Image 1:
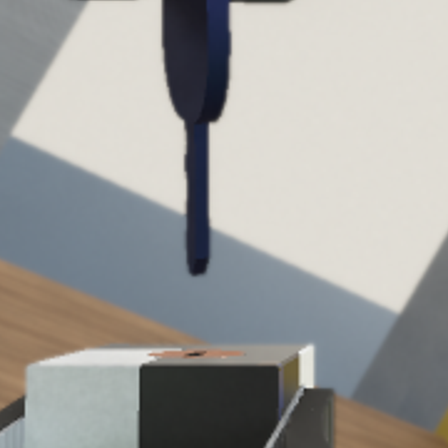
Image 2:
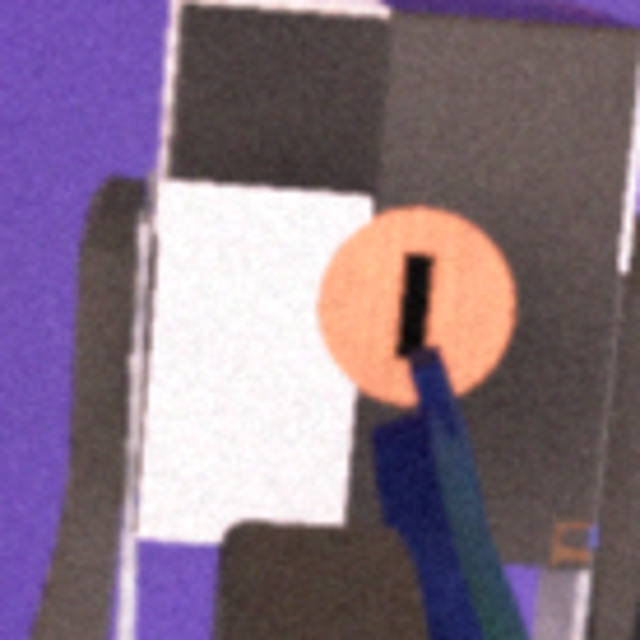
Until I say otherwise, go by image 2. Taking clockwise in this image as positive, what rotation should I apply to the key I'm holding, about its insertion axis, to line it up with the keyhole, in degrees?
+26.0°

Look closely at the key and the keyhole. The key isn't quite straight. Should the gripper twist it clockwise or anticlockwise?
clockwise

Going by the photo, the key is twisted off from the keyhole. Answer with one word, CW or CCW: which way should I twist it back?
CW

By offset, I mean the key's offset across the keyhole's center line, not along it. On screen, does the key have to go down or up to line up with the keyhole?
Up

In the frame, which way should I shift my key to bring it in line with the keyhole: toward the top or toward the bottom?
top

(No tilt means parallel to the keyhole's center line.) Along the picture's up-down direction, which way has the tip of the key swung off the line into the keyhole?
Upward

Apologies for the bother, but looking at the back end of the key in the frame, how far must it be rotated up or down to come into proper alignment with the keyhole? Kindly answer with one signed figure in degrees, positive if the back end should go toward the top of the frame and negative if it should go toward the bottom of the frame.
+15.0°
